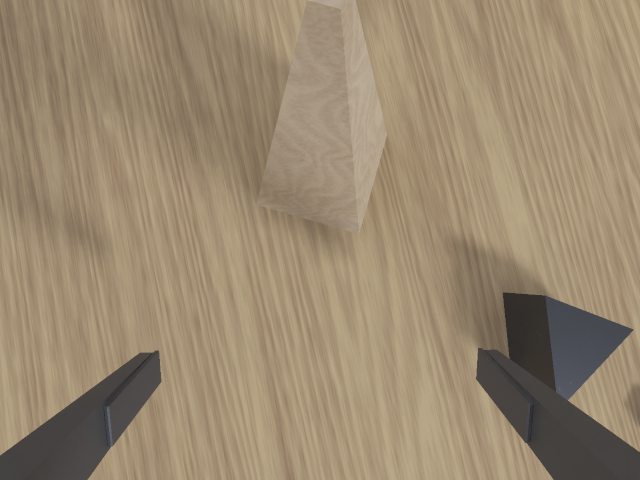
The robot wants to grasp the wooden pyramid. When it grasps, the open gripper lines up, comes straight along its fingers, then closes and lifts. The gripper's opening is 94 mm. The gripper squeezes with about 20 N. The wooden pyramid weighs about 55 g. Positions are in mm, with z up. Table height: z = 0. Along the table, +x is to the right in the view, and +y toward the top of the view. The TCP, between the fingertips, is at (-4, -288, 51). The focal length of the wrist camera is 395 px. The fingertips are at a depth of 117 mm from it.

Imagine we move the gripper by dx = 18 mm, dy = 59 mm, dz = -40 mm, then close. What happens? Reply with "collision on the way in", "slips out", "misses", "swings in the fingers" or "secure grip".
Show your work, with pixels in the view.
Open fingertips: (248, 197) and (475, 196)
Their height above the table: 11 mm
Way in: clear.
The fingers overlap it by 33 mm from their tips.
Width at the pads: 42 mm
Once gripped, the pads press on it about 10° from head-on.
Weight: about 55 g
Center of mass: (323, 145)
The pads can hold that.
Answer: secure grip

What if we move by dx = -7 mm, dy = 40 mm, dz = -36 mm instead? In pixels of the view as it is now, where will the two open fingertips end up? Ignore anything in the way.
(183, 243) and (419, 241)

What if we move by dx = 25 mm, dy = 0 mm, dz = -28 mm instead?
(258, 349) and (512, 347)
